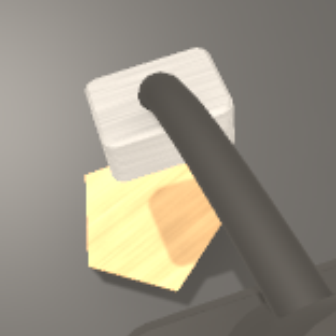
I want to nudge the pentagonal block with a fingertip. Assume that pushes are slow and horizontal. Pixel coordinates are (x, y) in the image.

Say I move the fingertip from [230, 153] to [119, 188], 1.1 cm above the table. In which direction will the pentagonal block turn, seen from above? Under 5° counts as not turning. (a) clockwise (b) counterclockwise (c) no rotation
b
